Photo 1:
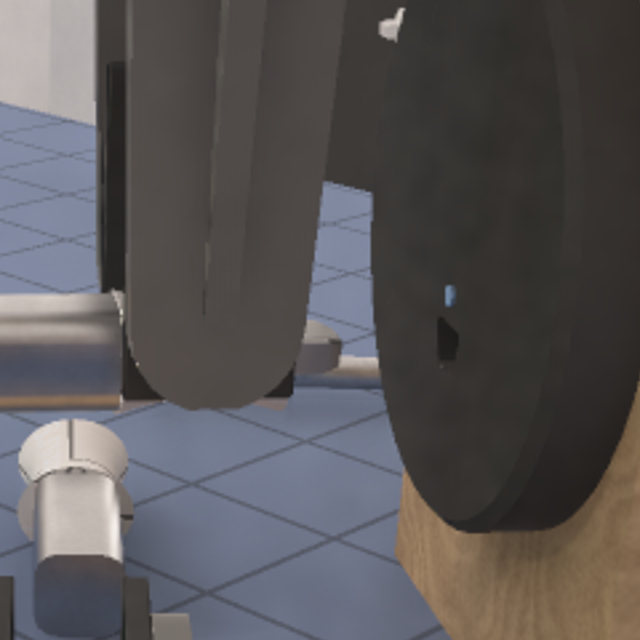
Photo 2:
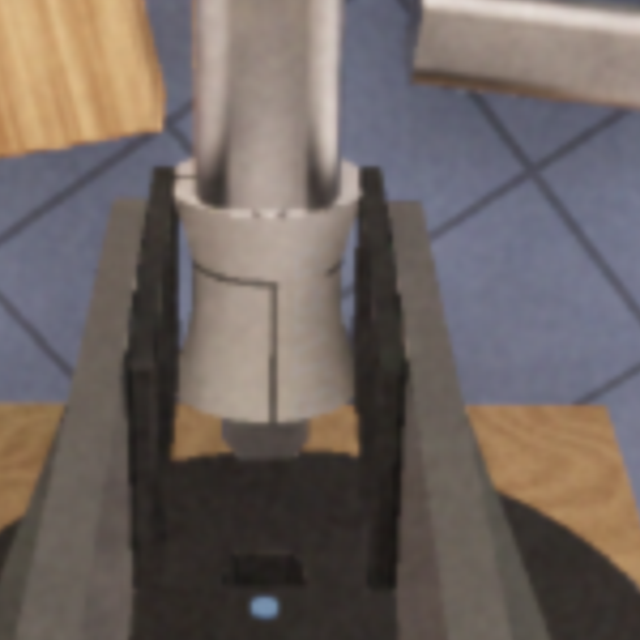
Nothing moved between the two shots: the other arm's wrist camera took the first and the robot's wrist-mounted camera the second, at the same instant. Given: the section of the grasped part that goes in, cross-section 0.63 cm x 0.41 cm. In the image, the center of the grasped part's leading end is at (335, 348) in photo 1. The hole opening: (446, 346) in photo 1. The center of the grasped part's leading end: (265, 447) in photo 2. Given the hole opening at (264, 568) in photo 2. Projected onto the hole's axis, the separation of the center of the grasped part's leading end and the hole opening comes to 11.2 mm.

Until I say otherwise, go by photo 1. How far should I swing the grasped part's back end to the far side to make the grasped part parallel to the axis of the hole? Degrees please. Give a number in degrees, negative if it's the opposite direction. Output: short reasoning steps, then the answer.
Leading end at (335, 348)
30 mm back along its center line: (30, 353)
If it were straight, that would be at (30, 353)
The difference has a component of 0.0 px to the near side
At about 1.21 px/mm, that's 0.0 / 1.21 = 0.0 mm
Its back end leans asin(0.0 / 30) = 0° that way
Answer: 0
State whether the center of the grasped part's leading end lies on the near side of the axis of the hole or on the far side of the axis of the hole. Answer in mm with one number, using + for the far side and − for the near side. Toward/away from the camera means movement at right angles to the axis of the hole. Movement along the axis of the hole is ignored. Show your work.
Photo 1: leading end at (335, 348), hole at (446, 346)
Photo 2: leading end at (265, 447), hole at (264, 568)
Let g be the gap along the axis, d the offset away from photo 1's camera, and s the offset downward in photo 1
s ≈ 0.0 mm
In photo 1 it looks 10.6 mm out along the axis: 0.95 g + 0.31 d = 10.6
In photo 2 it looks 0.0 mm across the axis (right is positive): 0.95 d - 0.32 s = 0.0
Solving: g = 11.2 mm, d = 0.0 mm
Answer: 0.0
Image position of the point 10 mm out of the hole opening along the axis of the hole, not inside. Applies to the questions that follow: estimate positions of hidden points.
(347, 348)
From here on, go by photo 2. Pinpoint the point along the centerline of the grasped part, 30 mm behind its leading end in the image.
(268, 72)
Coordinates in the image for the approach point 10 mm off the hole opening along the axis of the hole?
(265, 460)
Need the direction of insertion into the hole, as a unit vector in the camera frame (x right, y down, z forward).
[-0.01, 0.89, 0.45]
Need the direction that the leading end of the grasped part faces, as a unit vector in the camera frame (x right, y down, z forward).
[-0.01, 0.89, 0.45]
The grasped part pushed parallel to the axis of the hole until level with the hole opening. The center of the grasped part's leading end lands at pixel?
(264, 568)
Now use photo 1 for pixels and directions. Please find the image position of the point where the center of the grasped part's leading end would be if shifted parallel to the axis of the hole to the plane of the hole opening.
(446, 346)
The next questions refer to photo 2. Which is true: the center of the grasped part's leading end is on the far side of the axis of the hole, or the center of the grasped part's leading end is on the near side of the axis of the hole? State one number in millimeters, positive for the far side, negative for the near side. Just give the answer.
0.0
